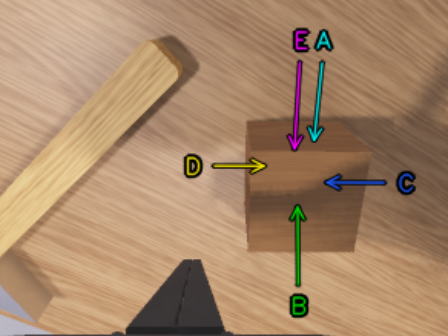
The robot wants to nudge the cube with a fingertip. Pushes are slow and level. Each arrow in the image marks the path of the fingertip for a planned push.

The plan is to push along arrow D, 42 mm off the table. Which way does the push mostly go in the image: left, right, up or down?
right

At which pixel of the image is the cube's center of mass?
(296, 182)

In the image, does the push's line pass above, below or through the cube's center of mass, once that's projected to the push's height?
Above it

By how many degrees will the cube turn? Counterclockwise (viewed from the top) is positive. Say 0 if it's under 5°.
-8
